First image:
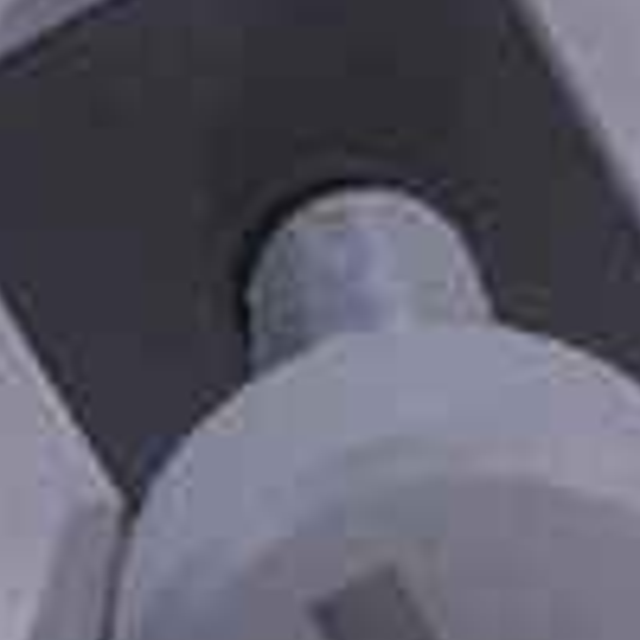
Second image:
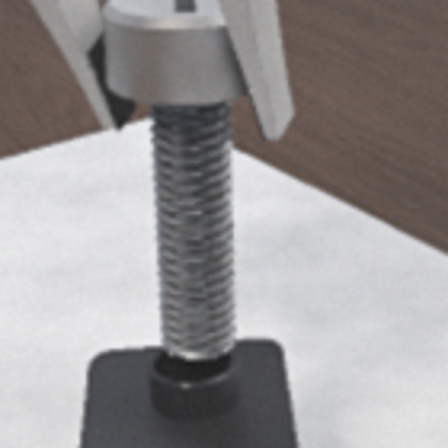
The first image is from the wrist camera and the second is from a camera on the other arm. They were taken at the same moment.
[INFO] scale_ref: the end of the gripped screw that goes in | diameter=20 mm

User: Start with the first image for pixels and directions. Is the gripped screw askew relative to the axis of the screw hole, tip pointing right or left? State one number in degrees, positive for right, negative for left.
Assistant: -3.6
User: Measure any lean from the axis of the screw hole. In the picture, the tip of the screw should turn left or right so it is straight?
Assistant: right
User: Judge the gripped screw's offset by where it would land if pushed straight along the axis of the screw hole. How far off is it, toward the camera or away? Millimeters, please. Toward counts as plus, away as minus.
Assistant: +1.3 mm
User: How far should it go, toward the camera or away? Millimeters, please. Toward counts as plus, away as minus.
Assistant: -1.3 mm
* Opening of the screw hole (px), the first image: (345, 292)
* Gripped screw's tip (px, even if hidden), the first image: (364, 296)
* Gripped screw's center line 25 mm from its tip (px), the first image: (384, 387)
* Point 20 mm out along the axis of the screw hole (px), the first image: (343, 362)
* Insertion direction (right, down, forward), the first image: [-0.03, -0.22, 0.98]
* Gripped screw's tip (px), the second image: (198, 341)
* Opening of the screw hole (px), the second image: (192, 361)
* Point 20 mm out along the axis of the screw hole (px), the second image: (185, 292)
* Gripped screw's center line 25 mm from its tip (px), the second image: (195, 253)
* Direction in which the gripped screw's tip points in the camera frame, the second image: [0.10, 0.85, 0.51]
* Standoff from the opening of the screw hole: 5.7 mm
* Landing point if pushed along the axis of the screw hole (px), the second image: (200, 360)
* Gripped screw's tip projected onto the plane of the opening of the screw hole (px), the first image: (364, 277)
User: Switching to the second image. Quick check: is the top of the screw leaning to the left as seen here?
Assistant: No.
